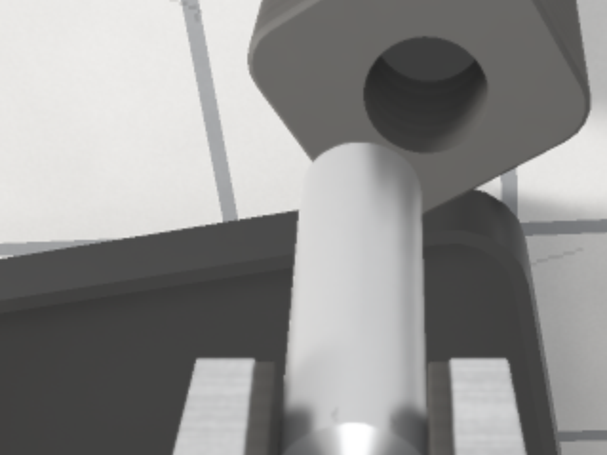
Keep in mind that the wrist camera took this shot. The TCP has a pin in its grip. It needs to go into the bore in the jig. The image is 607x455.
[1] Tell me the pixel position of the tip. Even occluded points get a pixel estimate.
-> (361, 185)
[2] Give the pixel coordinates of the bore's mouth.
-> (426, 96)
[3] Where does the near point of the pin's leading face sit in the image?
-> (363, 148)
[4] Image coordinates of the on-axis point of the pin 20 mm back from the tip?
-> (358, 294)
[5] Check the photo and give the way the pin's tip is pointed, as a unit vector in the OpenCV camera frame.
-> [-0.01, -0.73, 0.69]
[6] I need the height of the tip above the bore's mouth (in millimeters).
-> 16.8 mm
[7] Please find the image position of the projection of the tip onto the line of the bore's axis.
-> (422, 167)
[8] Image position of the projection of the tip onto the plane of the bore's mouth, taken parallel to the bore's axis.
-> (369, 114)
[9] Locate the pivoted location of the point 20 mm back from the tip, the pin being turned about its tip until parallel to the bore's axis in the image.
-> (350, 286)
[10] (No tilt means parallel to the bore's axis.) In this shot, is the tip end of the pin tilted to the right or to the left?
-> It's tilted to the left.
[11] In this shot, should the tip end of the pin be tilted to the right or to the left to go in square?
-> It should be tilted to the right.
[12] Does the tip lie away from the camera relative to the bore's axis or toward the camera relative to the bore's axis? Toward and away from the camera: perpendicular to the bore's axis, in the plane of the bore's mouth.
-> away
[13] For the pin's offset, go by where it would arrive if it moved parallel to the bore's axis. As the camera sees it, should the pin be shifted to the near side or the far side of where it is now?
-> the near side
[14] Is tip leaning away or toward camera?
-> toward
